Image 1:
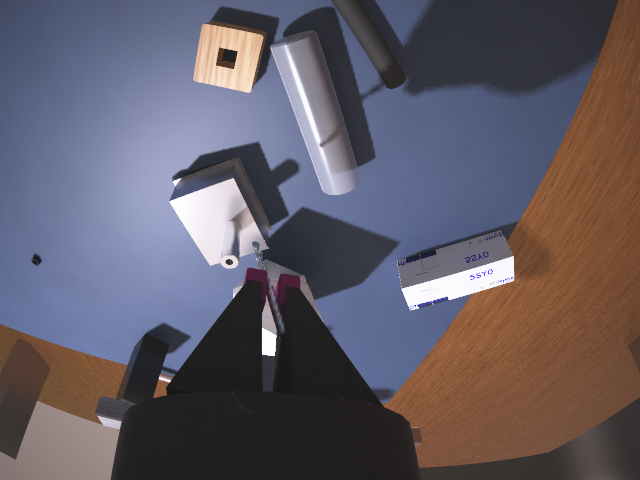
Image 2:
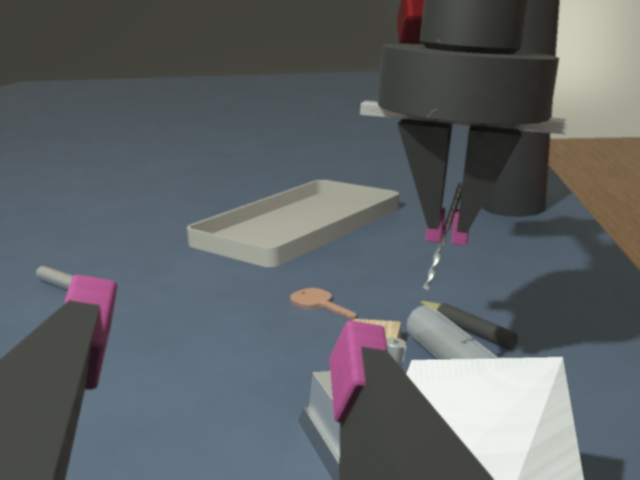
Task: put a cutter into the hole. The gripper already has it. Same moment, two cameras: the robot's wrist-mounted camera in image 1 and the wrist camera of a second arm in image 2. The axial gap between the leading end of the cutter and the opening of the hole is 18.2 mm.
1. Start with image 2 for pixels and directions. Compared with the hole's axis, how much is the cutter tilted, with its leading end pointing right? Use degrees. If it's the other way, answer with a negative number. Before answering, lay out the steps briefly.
Leading end at (426, 288)
50 mm back along its center line: (458, 193)
If it were straight, that would be at (441, 191)
The difference has a component of 17.4 px right
At about 2.08 px/mm, that's 17.4 / 2.08 = 8.4 mm
Its tail end leans asin(8.4 / 50) = 10° that way, so its leading end points left
Answer: -10
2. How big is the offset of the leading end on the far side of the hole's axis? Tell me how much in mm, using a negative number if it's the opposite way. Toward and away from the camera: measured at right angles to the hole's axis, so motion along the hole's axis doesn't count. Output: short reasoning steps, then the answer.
Image 2: leading end at (426, 288), hole at (395, 341)
Image 1: leading end at (255, 242), hole at (229, 262)
Let g be the gap along the axis, d the offset away from image 2's camera, and s the offset to the right in image 2
s ≈ 10.7 mm
In image 2 it looks 28.5 mm out along the axis: 0.92 g + 0.4 d - 0.01 s = 28.5
In image 1 it looks -9.7 mm out along the axis: 0.68 g - 0.73 d - 0.01 s = -9.7
Solving: g = 18.1 mm, d = 30.0 mm
Answer: 30.0
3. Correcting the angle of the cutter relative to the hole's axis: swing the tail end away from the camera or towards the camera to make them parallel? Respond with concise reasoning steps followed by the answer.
If it were straight, the cutter would be seen about 71° from end-on
It's seen about 80° from end-on
Its tail end leans 80 - 71 = 9° away from the camera, so its leading end points towards the camera
Answer: Towards
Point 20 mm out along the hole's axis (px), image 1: (226, 289)
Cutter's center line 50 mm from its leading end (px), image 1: (280, 324)
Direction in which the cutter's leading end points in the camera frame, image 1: [-0.29, -0.53, 0.79]
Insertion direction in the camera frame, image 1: [-0.10, -0.64, 0.77]
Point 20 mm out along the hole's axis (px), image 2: (401, 302)
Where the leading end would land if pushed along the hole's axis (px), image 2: (420, 322)
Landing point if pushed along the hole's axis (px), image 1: (256, 218)
